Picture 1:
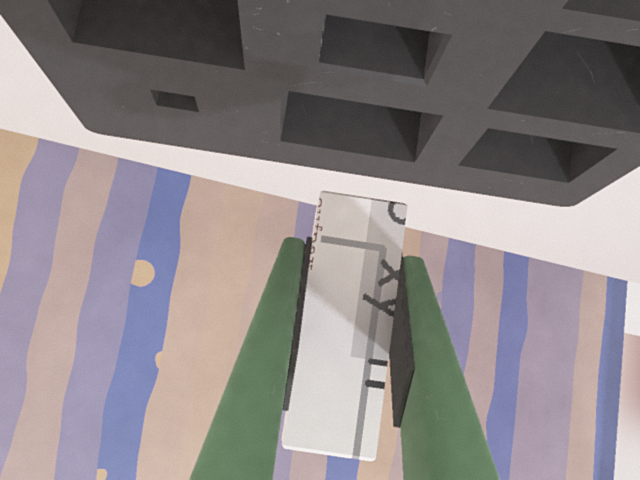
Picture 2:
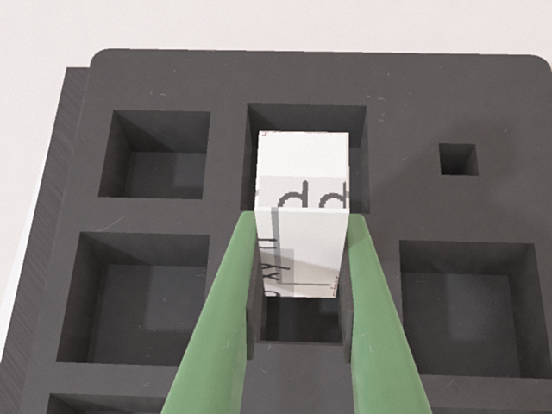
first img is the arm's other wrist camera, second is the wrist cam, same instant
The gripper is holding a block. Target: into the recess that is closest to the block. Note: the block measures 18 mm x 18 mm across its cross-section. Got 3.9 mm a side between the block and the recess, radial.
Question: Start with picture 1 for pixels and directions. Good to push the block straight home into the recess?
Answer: Yes. It's lined up and straight, so push it straight in.
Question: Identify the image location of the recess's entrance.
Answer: (377, 52)
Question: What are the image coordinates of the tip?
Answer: (359, 206)
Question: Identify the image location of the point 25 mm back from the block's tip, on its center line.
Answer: (343, 321)
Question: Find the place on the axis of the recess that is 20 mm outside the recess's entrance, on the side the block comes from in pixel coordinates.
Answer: (365, 136)
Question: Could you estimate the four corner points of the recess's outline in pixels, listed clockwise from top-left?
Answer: (324, 16), (445, 36), (422, 83), (318, 66)
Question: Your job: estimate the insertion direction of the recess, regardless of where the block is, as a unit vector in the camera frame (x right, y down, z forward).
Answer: [0.15, -0.97, 0.19]
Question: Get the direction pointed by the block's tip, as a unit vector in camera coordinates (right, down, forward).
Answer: [0.14, -0.97, 0.19]
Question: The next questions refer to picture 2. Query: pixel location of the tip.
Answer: (301, 265)
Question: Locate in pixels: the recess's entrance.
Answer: (302, 300)
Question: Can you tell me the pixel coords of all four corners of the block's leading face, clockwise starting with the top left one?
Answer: (270, 235), (332, 236), (332, 296), (267, 294)
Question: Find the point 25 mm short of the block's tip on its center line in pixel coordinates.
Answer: (301, 225)
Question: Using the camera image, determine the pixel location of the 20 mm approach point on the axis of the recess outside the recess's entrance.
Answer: (303, 278)
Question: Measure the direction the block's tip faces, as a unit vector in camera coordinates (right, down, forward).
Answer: [0.03, 0.44, 0.90]
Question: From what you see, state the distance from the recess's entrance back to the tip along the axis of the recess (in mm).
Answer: 36.6
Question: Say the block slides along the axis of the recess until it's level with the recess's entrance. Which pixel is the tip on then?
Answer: (300, 307)
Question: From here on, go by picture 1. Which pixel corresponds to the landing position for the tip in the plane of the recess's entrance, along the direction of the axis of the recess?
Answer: (381, 49)
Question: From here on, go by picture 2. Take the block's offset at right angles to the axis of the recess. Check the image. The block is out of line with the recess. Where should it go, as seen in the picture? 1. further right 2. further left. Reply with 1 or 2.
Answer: 1
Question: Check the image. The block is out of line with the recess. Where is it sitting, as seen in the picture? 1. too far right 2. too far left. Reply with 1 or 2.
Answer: 2
